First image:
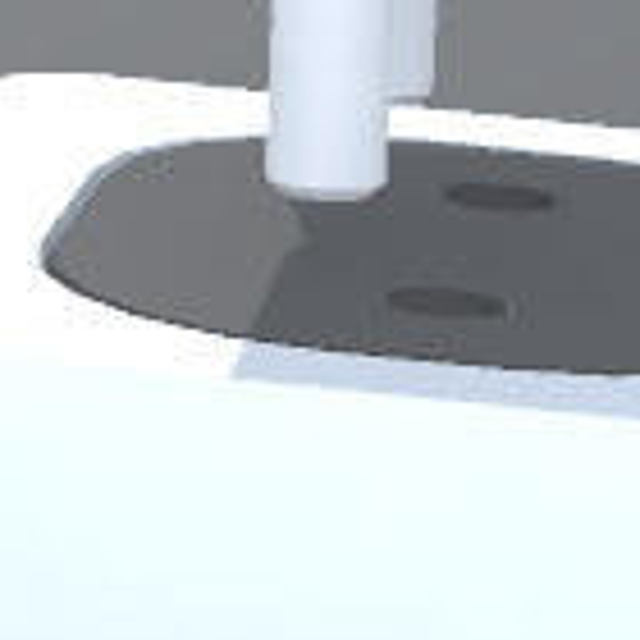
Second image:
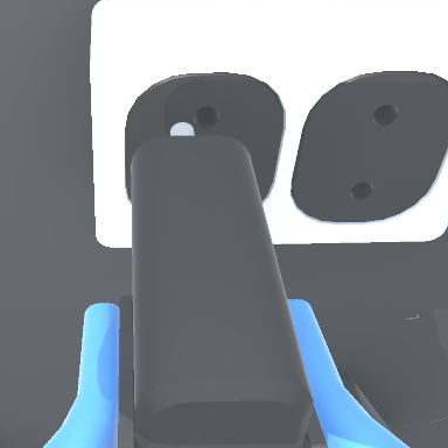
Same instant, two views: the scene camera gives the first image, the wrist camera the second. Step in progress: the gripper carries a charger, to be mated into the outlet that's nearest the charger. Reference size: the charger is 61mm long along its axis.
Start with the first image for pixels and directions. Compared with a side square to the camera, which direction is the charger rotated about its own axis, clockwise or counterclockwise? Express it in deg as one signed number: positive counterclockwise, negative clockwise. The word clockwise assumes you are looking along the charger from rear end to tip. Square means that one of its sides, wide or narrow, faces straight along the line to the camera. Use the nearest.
-5.2

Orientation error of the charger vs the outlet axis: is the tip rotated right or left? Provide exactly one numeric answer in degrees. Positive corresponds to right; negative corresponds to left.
+1.2

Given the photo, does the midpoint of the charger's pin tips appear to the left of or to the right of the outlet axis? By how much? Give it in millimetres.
left, 5 mm

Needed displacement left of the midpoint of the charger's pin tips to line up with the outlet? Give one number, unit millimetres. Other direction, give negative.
-5

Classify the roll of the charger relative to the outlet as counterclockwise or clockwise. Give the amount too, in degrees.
counterclockwise, 1.1°

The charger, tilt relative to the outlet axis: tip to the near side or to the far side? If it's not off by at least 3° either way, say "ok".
ok
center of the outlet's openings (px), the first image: (472, 249)
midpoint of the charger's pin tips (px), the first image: (350, 144)
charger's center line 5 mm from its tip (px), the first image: (355, 12)
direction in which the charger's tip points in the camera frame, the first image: [-0.08, 0.96, 0.28]
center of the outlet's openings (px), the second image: (202, 157)
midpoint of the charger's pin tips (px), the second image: (180, 171)
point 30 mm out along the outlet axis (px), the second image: (225, 271)
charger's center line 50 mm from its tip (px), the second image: (206, 406)
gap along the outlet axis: 4 mm
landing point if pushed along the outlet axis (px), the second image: (178, 159)
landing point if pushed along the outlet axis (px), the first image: (343, 239)

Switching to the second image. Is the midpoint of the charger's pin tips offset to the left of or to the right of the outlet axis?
left

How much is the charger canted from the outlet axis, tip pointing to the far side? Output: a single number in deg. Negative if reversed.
+1.3
